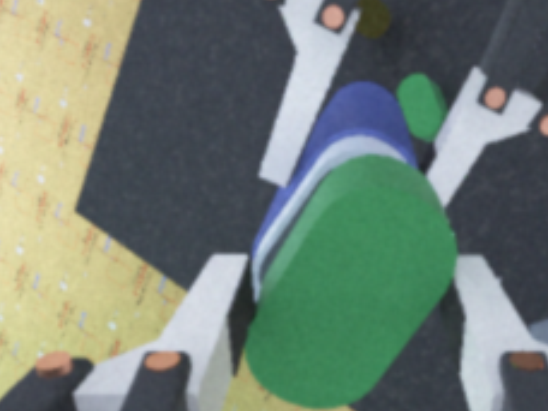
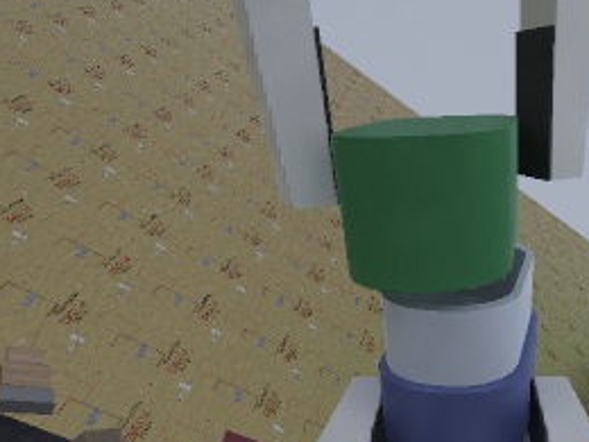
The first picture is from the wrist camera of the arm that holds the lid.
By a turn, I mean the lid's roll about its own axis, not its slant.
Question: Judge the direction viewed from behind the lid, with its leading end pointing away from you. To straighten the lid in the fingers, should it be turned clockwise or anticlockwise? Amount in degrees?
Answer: 31° anticlockwise

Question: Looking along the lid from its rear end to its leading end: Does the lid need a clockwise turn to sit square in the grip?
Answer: no

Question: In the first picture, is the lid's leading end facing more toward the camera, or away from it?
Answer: away

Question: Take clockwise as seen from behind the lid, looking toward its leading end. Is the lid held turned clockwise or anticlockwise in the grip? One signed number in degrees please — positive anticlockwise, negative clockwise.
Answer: -31

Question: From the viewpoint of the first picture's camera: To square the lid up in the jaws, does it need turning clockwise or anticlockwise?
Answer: anticlockwise
